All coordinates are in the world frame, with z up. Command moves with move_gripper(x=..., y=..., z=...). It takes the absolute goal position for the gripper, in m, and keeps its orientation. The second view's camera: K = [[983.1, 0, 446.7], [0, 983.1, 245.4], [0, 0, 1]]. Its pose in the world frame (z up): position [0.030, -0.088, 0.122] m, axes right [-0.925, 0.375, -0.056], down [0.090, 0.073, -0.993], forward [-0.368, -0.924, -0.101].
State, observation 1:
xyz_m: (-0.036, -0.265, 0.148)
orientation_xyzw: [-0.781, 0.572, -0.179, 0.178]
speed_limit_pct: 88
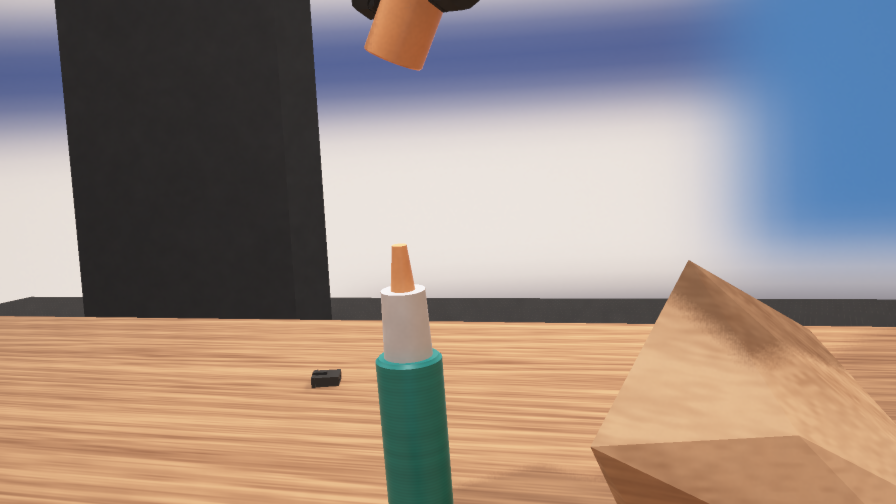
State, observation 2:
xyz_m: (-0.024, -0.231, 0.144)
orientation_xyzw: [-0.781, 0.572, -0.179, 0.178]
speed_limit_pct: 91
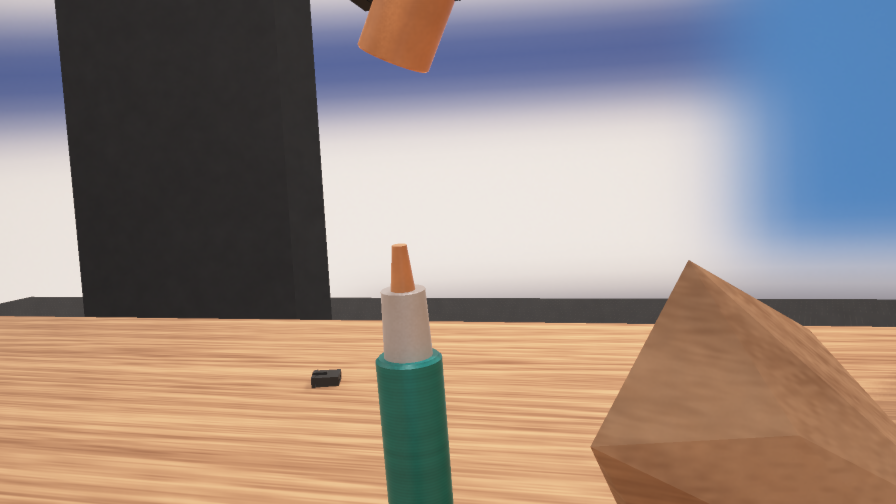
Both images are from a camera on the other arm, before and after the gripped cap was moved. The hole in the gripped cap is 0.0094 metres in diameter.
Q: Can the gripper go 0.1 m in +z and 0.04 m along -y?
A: move_gripper(x=-0.024, y=-0.271, z=0.244)
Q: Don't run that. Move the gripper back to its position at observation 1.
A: move_gripper(x=-0.036, y=-0.265, z=0.148)
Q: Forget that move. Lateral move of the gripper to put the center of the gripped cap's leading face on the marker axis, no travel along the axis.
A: move_gripper(x=-0.023, y=-0.232, z=0.144)
